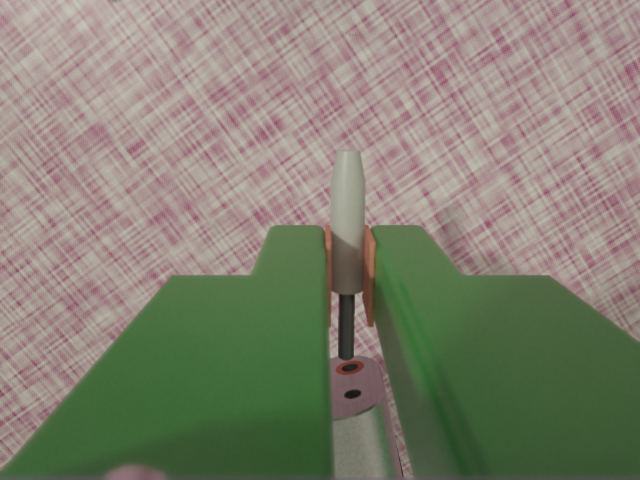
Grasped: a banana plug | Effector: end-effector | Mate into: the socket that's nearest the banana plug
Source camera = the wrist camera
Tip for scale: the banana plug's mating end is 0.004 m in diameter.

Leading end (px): (345, 358)
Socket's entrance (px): (352, 394)
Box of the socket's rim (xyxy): [344, 389, 361, 399]
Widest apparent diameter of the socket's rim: 18 px
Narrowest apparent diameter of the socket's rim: 9 px
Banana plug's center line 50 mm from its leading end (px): (348, 154)
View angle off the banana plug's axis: 64 degrees
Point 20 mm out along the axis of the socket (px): (337, 319)
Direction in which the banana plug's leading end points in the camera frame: [0.00, 0.97, 0.24]
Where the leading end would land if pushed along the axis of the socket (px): (352, 389)
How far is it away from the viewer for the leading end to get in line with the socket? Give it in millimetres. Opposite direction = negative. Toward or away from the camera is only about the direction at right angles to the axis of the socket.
-3
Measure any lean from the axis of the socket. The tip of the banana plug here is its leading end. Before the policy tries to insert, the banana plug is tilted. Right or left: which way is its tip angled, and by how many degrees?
Left, 11 degrees
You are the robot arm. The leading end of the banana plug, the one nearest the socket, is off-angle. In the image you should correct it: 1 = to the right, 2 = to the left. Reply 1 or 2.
1
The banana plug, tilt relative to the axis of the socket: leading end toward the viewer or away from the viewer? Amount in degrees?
Away, 1 degree
